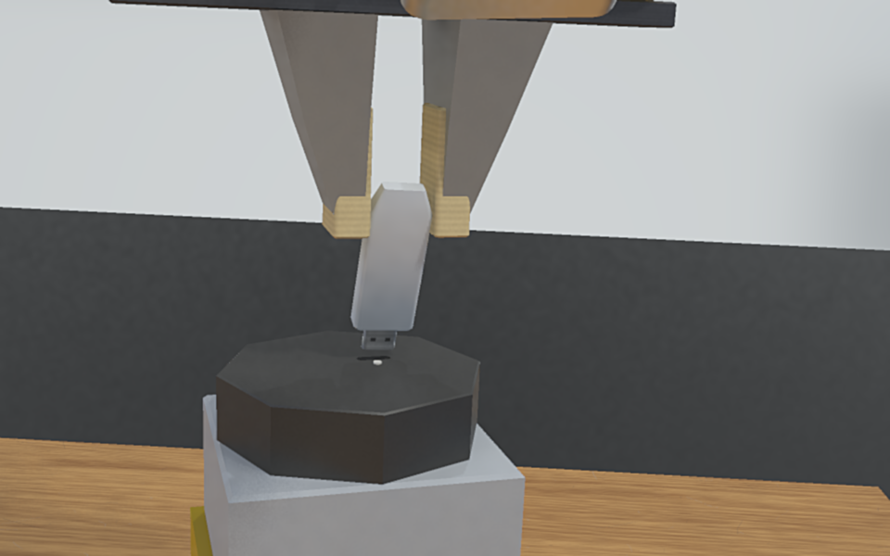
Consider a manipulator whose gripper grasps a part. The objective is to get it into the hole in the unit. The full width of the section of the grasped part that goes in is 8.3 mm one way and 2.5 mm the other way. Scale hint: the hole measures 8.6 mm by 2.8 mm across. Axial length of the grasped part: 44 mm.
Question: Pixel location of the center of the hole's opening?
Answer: (373, 358)
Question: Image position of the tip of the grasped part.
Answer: (377, 347)
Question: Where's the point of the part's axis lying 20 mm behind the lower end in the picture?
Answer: (388, 278)
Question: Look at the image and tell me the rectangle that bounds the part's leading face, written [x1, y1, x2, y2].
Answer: [361, 345, 394, 350]
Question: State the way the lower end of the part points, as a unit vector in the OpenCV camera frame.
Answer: [-0.16, 0.86, 0.48]
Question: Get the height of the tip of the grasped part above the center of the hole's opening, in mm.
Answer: 2.3 mm
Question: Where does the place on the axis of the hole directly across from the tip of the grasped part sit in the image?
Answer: (373, 349)
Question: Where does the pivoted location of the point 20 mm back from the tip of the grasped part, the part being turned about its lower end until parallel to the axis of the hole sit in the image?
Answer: (379, 269)
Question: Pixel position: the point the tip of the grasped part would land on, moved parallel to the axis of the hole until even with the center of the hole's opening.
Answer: (377, 356)
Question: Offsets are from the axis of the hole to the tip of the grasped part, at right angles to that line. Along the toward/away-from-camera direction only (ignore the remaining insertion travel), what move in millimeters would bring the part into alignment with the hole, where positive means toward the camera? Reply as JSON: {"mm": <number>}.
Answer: {"mm": 1.2}
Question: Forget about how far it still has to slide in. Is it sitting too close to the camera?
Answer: No
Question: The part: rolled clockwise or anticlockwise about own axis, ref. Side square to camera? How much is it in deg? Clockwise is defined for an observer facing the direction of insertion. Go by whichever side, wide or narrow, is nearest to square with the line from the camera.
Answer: Anticlockwise, 16°
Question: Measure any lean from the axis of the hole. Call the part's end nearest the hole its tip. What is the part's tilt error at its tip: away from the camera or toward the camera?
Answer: The tip is off by 16° away from the camera.
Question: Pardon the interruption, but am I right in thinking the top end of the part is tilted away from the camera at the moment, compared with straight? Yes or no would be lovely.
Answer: No
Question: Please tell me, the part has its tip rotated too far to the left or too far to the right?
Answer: Too far to the left.
